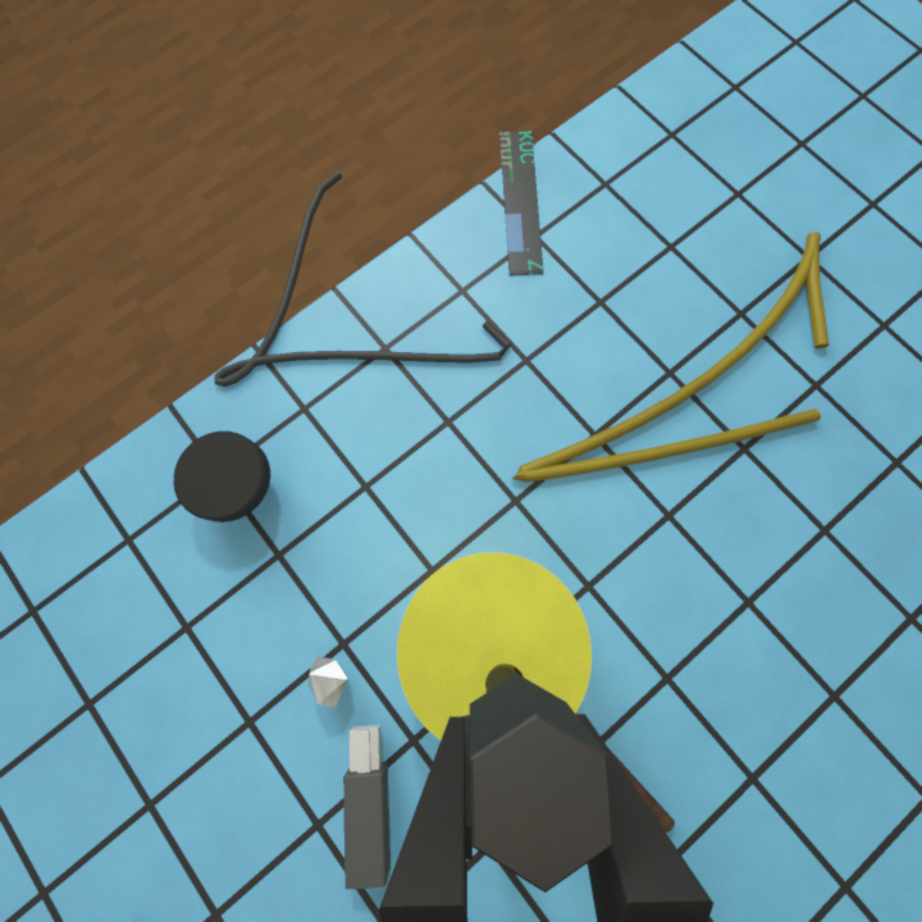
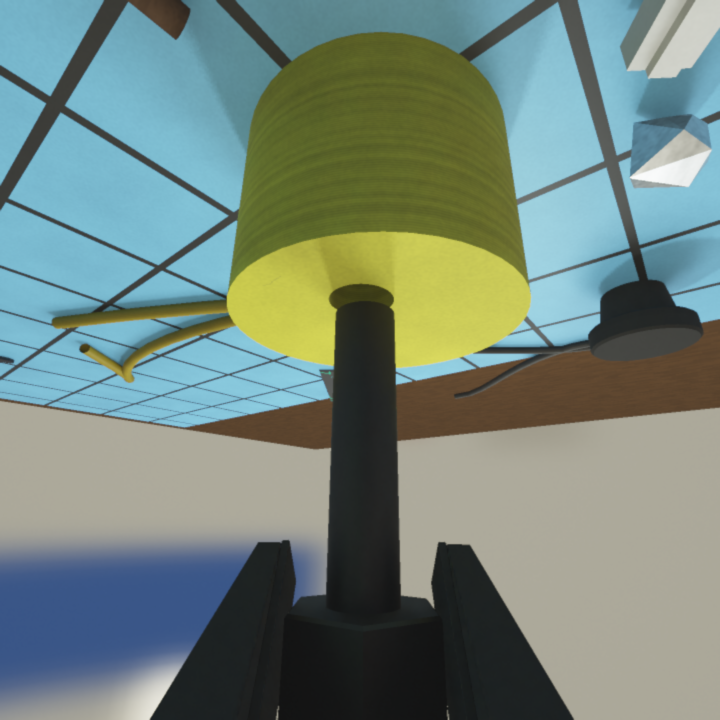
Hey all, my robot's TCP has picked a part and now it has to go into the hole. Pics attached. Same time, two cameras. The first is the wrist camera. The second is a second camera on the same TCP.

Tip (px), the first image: (503, 686)
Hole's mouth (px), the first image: (505, 684)
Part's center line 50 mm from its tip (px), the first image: (517, 729)
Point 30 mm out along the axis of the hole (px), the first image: (512, 705)
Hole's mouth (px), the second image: (361, 300)
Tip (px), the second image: (365, 315)
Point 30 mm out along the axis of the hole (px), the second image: (359, 444)
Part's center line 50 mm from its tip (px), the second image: (363, 587)
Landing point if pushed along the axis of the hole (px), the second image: (365, 301)
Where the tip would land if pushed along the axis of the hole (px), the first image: (503, 684)

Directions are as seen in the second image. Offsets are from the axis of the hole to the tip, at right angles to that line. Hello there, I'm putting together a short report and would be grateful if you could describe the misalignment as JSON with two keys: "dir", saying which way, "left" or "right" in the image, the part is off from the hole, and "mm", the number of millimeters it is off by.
{"dir": "right", "mm": 1}
